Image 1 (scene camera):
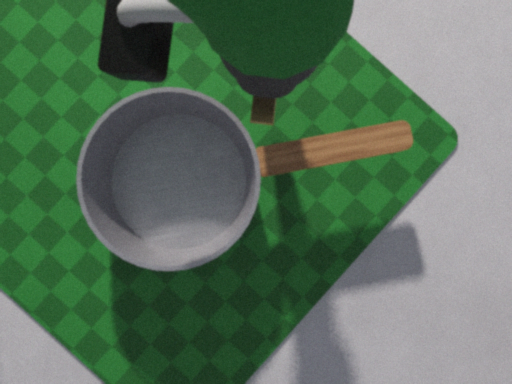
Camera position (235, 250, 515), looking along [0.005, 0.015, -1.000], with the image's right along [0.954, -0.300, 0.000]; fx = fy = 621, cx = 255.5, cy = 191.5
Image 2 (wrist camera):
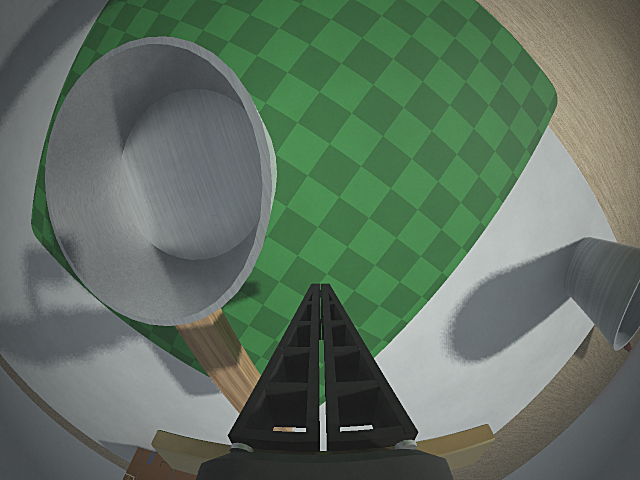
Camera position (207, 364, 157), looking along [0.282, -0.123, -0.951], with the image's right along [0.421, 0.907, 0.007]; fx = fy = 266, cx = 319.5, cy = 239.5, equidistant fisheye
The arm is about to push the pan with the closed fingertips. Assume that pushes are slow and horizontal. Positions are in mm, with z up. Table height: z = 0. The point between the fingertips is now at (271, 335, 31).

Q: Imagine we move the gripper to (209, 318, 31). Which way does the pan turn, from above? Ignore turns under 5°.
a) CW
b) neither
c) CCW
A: c

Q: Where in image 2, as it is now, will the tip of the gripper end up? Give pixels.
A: (236, 202)
